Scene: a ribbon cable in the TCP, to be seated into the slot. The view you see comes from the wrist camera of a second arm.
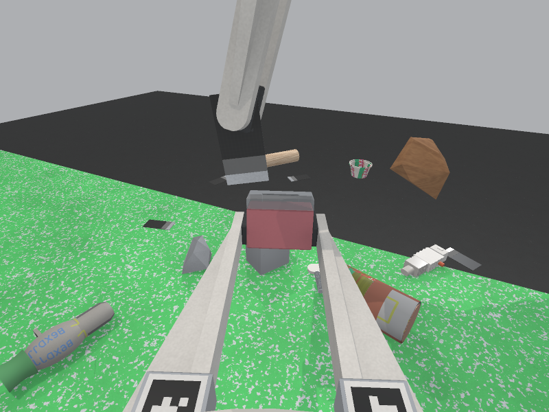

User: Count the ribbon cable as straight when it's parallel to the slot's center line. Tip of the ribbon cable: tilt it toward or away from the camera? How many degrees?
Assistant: Toward, 11°
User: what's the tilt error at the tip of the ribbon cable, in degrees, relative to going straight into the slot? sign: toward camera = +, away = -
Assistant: -11°
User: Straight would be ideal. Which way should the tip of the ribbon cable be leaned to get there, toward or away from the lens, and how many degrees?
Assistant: Toward the lens, 11°
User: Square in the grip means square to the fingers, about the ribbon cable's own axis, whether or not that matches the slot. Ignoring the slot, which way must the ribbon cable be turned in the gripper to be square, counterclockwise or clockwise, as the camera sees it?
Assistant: It must be turned clockwise in the gripper.
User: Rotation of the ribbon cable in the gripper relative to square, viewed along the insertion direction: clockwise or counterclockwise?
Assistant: Counterclockwise
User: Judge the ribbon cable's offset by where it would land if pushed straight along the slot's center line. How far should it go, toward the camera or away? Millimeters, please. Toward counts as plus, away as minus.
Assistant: -21.9 mm
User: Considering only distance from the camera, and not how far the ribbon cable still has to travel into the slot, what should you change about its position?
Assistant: Move it farther from the camera
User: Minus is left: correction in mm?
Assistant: 13.4 mm
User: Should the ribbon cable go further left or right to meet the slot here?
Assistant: right
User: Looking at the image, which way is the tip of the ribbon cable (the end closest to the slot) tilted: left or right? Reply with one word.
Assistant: right
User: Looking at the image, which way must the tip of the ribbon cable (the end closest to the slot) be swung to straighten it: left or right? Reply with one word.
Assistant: left
